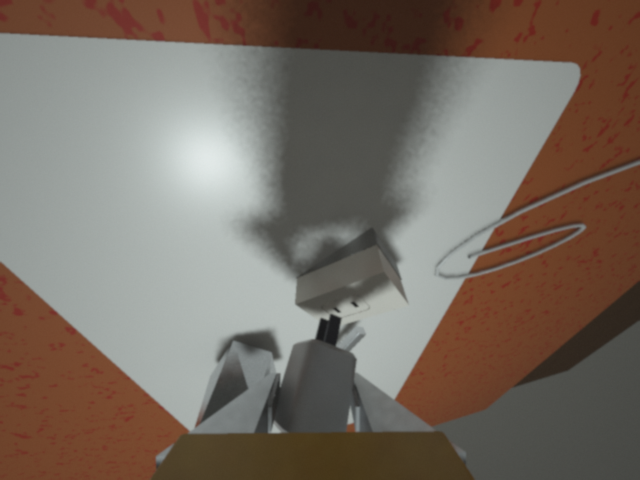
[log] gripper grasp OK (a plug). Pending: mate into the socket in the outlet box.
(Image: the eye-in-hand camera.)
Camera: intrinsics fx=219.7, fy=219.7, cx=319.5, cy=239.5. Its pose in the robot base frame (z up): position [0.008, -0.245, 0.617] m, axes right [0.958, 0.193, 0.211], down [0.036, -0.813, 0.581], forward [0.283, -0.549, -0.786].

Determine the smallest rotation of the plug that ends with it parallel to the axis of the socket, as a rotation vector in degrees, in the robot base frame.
[-13, 13, 0]

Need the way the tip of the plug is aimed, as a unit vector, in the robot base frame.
[0.37, 0.38, -0.84]

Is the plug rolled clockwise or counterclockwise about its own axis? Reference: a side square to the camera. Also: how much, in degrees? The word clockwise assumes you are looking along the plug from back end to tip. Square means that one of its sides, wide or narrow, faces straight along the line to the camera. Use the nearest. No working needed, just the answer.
Clockwise, 22 degrees

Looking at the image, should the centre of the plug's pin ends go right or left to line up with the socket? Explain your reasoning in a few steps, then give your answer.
Tip at x=330, y=317, socket at x=345, y=307
Gap along the axis ≈ 14.1 mm
Pushed straight in, it lands at x=329, y=294
Its miss has a component of 15.1 px left
Scale that way ≈ 1.65 px/mm
Offset = 15.1 / 1.65 = 9.2 mm
Answer: Right

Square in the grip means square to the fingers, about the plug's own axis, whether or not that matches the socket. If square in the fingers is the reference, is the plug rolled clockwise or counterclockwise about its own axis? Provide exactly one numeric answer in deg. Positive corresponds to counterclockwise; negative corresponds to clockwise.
-23

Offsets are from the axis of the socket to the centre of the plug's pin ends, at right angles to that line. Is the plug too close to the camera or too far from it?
Too close

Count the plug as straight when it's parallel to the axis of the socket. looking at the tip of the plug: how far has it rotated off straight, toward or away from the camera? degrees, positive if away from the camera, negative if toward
-9°

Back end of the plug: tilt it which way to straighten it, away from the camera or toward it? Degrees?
Toward the camera, 9°

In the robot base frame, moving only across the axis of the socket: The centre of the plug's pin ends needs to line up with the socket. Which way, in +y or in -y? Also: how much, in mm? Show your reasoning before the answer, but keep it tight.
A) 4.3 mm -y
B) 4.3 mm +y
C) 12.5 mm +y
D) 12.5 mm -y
Move right ≈ 9.1 mm, along [0.93, 0.29, 0.21]
Move away from the camera ≈ 16.1 mm, along [0.31, -0.94, -0.11]
y: 9.1 × 0.29 + 16.1 × -0.94 = -12.5 mm
Answer: D

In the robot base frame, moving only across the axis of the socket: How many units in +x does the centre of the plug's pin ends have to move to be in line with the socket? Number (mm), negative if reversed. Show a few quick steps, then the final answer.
Move right ≈ 9.1 mm, along [0.93, 0.29, 0.21]
Move away from the camera ≈ 16.1 mm, along [0.31, -0.94, -0.11]
x: 9.1 × 0.93 + 16.1 × 0.31 = 13.5 mm
Answer: 13.5

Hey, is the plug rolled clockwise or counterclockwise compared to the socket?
Counterclockwise

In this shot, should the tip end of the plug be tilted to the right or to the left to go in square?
It should be tilted to the left.
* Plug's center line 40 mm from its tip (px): x=309, y=408
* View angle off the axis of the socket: 62 degrees
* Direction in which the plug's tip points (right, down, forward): [0.25, -0.79, 0.56]
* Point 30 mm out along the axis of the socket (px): x=351, y=359
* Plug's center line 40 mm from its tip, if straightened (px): x=335, y=411
